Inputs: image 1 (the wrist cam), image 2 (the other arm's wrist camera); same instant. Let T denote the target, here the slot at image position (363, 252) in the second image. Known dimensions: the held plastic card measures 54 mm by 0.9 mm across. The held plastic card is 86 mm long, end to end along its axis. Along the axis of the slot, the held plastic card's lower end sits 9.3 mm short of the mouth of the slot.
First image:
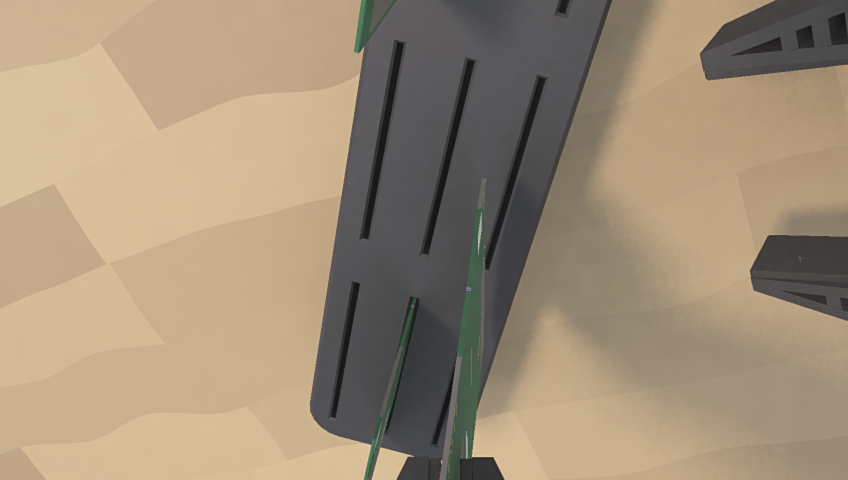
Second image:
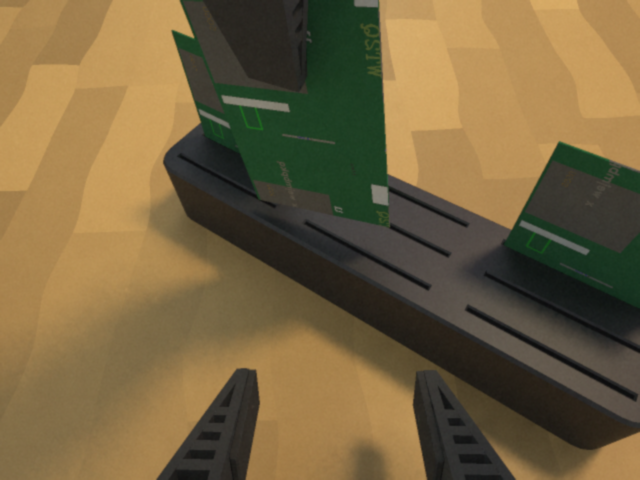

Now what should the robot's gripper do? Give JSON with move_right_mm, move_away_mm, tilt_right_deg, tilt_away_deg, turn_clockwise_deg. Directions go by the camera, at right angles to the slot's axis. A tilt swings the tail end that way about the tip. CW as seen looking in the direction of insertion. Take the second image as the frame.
{"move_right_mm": 16.2, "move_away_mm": -12.0, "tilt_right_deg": 7, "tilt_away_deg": -1, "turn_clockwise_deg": 12}
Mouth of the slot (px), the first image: (511, 182)
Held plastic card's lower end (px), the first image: (483, 267)
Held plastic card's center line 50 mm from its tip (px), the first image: (463, 432)
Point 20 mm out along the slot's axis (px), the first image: (506, 224)
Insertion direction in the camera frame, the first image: [0.16, -0.53, 0.83]
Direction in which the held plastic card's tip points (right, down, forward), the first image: [0.14, -0.63, 0.77]
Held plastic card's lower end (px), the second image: (321, 212)
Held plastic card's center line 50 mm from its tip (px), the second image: (295, 103)
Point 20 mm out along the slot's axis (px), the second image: (365, 220)
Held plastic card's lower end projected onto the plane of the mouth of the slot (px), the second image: (321, 226)
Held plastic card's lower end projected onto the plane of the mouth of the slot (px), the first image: (486, 247)

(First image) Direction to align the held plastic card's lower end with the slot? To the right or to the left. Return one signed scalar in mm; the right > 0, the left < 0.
3.8

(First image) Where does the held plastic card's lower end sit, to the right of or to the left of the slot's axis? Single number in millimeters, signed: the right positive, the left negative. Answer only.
-3.8
